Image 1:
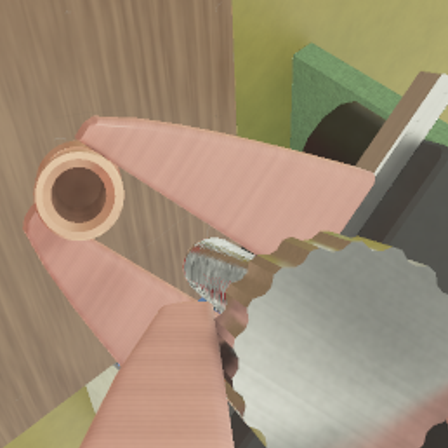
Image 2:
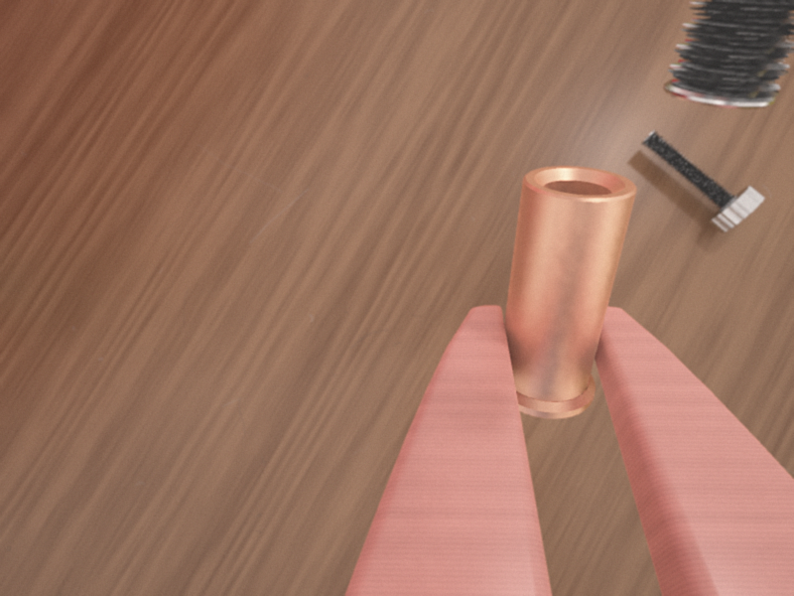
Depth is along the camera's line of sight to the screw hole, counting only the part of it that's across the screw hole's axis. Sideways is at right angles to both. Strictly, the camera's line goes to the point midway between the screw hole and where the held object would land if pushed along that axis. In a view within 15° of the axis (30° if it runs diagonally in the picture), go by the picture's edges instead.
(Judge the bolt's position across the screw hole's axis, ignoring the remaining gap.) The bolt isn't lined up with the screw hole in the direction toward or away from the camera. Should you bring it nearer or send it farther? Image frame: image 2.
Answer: Farther
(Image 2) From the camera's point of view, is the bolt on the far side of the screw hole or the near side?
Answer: The near side
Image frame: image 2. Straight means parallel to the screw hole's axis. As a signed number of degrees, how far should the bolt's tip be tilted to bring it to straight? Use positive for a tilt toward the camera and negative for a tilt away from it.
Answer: +3°
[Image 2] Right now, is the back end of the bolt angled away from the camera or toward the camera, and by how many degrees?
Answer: Toward the camera, 3 degrees
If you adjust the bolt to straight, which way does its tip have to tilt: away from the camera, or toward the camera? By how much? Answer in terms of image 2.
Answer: Toward the camera, 3 degrees
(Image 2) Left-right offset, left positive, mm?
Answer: -12.7 mm
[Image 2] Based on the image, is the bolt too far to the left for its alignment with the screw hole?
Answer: No
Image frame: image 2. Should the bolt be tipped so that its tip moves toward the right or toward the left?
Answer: Its tip should move toward the right.
